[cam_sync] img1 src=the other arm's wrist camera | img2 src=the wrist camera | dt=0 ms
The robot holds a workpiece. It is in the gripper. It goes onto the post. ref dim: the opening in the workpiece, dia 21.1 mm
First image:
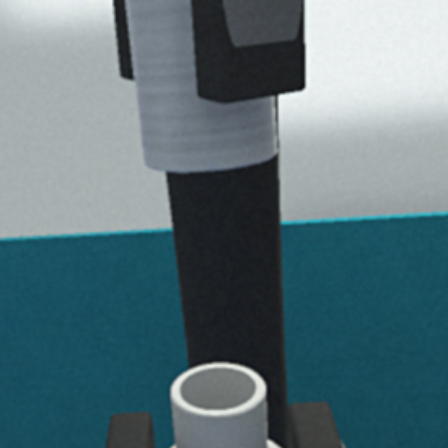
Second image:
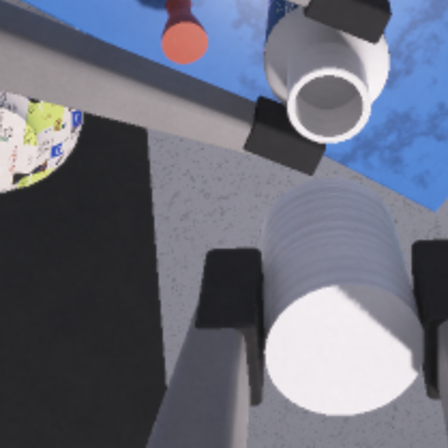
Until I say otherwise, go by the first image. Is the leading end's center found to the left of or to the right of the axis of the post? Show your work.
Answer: Leading end at (210, 157), post at (217, 387)
Gap along the axis ≈ 51.2 mm
Pushed straight on, it lands at (224, 390)
Its miss has a component of 6.9 px to the right
Scale that way ≈ 4.65 px/mm
Offset = 6.9 / 4.65 = 1.5 mm
=> right
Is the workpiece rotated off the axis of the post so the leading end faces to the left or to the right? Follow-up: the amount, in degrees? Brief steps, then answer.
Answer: Leading end at (210, 157)
10 mm back along its center line: (205, 104)
If it were straight, that would be at (207, 105)
The difference has a component of 1.2 px to the left
At about 5.36 px/mm, that's 1.2 / 5.36 = 0.2 mm
Its rear end leans asin(0.2 / 10) = 1° that way, so its leading end points to the right
=> 1° right
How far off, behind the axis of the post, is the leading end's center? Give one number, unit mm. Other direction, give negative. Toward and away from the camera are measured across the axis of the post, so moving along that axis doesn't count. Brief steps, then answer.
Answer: The first image: leading end at (210, 157), post at (217, 387)
The second image: leading end at (327, 235), post at (328, 106)
Let g be the gap along the axis, d the offset away from the first image's camera, and s the offset to the right in the first image
s ≈ 1.5 mm
In the first image it looks 42.5 mm out along the axis: 0.84 g + 0.54 d = 42.5
In the second image it looks -1.6 mm across the axis (right is positive): 0.89 d - 0.45 s = -1.6
Solving: g = 51.3 mm, d = -1.0 mm
=> -1.0
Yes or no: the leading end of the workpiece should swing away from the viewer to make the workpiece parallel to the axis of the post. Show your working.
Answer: Leading end at (210, 157)
10 mm back along its center line: (205, 104)
If it were straight, that would be at (207, 105)
The difference has a component of 0.6 px away from the viewer
At about 0.94 px/mm, that's 0.6 / 0.94 = 0.6 mm
Its rear end leans asin(0.6 / 10) = 3° that way, so its leading end points toward the viewer
=> yes
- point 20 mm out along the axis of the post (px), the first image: (212, 303)
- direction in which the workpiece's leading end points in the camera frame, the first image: [0.09, 0.96, 0.26]
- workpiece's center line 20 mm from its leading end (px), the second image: (338, 305)
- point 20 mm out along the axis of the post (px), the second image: (331, 148)
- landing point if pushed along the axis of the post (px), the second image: (322, 110)
